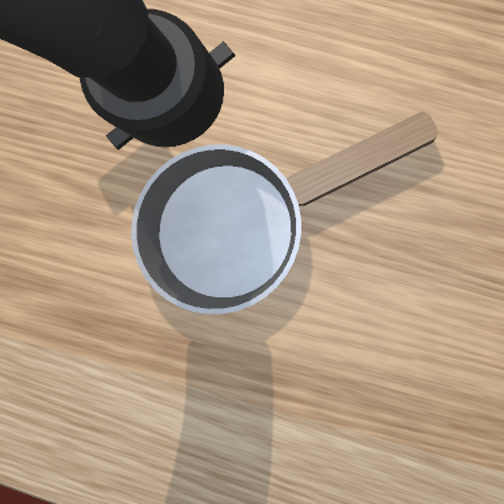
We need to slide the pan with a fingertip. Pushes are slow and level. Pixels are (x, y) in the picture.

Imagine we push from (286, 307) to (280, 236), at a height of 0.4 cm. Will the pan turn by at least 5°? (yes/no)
yes
